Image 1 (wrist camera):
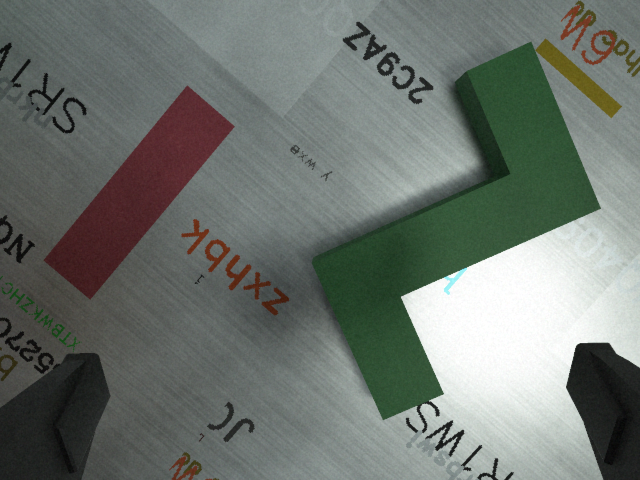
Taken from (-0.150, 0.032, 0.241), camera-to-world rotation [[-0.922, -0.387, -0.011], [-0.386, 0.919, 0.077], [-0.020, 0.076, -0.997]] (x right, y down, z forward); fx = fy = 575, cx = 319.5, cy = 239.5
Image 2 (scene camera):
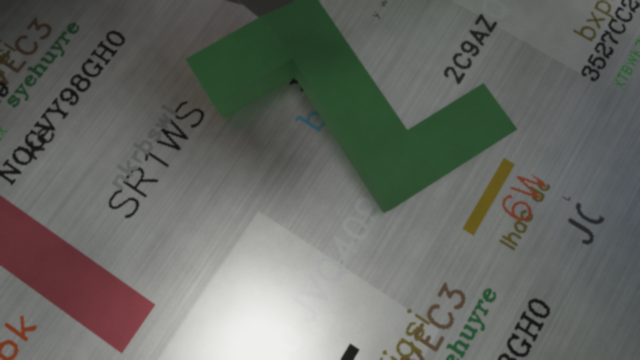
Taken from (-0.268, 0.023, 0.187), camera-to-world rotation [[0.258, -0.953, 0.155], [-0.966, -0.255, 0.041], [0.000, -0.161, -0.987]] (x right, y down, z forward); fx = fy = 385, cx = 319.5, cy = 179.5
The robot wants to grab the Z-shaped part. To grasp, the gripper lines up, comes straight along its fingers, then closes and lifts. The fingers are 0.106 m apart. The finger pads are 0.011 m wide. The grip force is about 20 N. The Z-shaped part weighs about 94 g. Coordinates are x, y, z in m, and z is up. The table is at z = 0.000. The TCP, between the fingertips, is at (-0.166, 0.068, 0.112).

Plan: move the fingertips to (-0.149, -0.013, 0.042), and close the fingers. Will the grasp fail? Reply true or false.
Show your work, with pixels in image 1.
Open fingertips: (223, 77) and (537, 68)
Their height above the table: 0.042 m
Way in: clear.
Between the pads: nothing. They close 0.021 m short of it.
Answer: true
